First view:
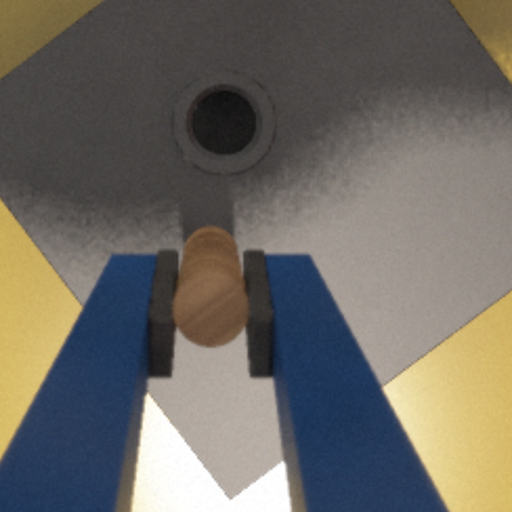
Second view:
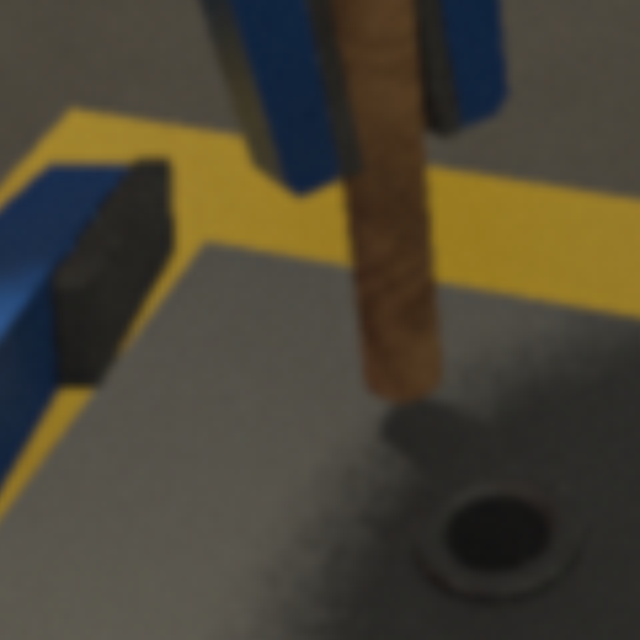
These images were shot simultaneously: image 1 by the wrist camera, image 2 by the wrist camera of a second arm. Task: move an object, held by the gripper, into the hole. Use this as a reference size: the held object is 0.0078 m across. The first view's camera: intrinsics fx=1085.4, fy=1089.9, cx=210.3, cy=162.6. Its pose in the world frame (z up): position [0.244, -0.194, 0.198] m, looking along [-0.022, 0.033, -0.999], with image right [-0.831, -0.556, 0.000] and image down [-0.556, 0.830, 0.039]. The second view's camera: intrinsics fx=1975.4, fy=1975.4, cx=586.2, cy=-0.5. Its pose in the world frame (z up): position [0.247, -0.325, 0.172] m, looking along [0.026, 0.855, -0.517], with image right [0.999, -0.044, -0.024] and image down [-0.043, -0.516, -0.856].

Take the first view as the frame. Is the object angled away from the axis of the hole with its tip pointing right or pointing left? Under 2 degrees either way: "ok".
ok
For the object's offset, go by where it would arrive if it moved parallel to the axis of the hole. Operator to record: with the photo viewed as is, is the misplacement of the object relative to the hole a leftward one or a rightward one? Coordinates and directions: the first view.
Leftward
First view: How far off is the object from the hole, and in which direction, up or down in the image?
18.8 mm down
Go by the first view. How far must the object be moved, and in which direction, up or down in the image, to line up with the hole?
18.8 mm up
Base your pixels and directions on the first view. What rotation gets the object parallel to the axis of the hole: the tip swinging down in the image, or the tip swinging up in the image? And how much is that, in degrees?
0 degrees
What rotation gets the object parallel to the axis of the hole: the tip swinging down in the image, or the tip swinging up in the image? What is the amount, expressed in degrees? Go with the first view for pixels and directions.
0 degrees
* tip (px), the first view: (210, 253)
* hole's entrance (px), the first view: (224, 123)
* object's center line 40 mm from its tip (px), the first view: (210, 299)
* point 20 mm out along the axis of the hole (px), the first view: (226, 123)
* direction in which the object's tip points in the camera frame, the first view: [0.00, -0.04, 1.00]
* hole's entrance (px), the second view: (496, 525)
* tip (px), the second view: (403, 374)
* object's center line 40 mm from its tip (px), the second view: (370, 27)
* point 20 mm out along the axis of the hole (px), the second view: (485, 359)
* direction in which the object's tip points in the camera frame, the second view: [0.03, 0.86, 0.51]
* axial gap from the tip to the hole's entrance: 3.9 mm
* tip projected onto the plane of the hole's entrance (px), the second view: (406, 404)
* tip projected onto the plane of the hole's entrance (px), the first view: (210, 250)
